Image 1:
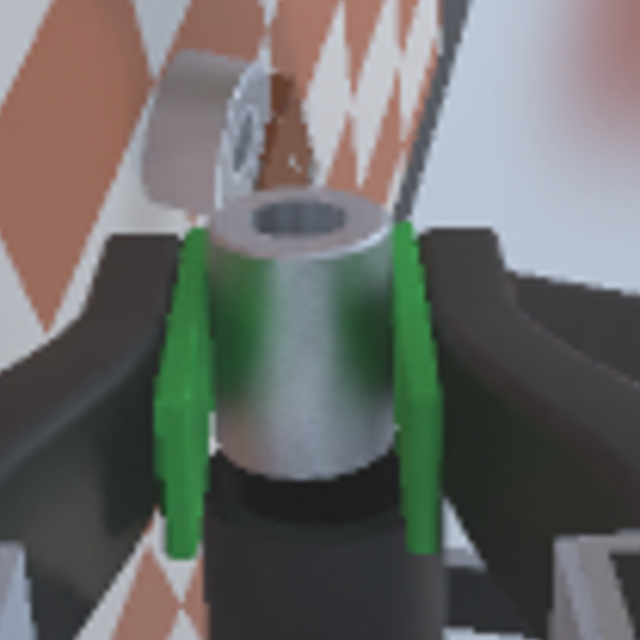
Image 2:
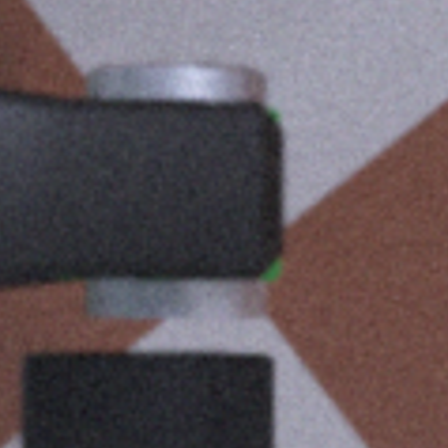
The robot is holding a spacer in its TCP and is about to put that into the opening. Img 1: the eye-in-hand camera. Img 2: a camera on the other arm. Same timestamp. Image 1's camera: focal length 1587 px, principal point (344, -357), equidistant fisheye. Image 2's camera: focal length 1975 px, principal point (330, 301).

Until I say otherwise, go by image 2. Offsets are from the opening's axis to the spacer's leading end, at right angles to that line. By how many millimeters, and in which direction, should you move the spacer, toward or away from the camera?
1.4 mm toward the camera
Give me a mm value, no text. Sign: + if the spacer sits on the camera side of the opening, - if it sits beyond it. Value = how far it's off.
-1.4
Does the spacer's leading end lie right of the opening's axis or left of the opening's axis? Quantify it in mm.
right, 2.3 mm
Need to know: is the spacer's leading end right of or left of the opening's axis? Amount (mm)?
right, 2.3 mm
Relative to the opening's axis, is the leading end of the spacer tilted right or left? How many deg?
0 degrees
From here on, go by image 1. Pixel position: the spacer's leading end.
(304, 433)
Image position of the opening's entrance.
(321, 475)
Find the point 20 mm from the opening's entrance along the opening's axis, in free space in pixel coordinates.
(315, 282)
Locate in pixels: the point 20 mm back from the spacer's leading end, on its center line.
(298, 239)
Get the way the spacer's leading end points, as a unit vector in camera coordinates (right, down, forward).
[0.02, 1.00, 0.03]
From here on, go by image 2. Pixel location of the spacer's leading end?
(175, 317)
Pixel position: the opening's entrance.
(149, 354)
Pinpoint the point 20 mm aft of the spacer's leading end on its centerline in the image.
(177, 93)
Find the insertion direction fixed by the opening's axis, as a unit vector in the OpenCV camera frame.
[-0.01, 1.00, 0.00]
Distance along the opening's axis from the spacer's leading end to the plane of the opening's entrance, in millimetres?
3.2 mm
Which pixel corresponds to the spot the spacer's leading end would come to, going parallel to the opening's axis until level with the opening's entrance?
(175, 353)
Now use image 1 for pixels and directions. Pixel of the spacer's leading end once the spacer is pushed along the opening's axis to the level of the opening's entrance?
(305, 463)
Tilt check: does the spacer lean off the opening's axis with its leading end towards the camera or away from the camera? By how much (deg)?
0 degrees
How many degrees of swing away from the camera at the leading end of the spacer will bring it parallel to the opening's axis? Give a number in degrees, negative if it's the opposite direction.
0
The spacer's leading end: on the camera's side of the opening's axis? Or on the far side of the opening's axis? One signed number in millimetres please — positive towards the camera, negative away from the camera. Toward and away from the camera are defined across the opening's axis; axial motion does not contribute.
-2.4
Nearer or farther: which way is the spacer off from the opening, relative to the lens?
Farther
